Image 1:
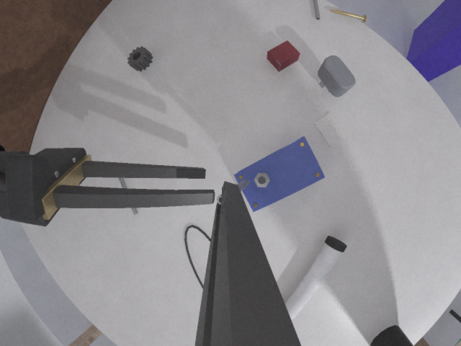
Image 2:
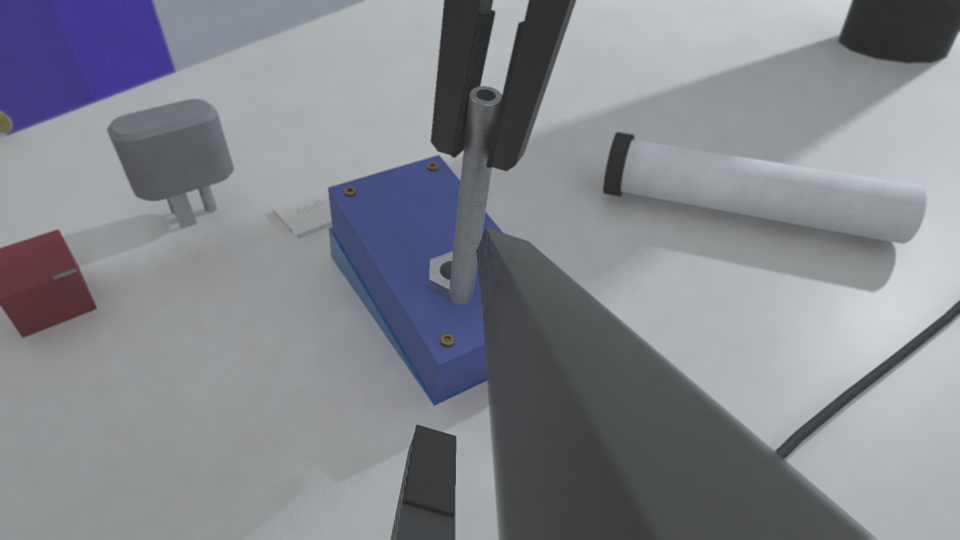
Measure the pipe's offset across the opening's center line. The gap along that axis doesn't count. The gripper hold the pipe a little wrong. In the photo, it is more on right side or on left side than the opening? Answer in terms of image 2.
Right side
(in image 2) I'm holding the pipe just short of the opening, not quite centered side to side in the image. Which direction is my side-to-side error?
Rightward.
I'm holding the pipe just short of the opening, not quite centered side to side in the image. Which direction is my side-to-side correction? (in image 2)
Leftward.
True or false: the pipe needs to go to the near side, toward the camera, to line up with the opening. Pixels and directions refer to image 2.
False
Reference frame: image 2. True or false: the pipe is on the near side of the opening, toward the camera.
True
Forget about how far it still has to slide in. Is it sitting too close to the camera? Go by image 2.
Yes
